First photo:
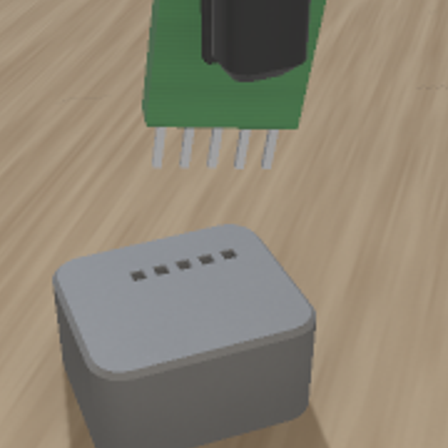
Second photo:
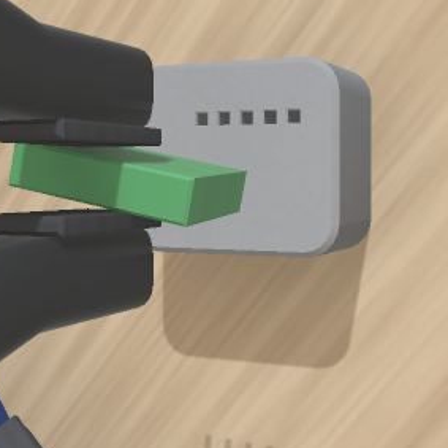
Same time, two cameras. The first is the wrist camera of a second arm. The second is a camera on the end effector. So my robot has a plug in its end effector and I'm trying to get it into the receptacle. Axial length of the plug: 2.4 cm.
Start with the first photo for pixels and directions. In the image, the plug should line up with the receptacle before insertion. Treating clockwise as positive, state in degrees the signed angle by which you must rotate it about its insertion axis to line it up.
-12°

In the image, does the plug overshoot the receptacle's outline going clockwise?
Yes.

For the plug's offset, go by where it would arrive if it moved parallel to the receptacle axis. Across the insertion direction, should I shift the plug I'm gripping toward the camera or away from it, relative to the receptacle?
I should shift it away from the camera.

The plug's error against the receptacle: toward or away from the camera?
Toward

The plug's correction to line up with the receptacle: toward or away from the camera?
Away

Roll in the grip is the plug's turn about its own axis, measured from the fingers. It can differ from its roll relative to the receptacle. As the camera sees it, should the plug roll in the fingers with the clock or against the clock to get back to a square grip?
against the clock

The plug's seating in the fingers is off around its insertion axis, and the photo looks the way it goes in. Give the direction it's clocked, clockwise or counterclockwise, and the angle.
clockwise, 12°

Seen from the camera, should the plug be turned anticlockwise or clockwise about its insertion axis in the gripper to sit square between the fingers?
Anticlockwise

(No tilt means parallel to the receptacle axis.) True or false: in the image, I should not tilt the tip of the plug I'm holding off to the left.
True

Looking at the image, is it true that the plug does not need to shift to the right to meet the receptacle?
Yes

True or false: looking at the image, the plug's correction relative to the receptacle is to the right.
False

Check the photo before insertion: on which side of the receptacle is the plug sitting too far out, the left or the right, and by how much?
The right, 3.8 mm
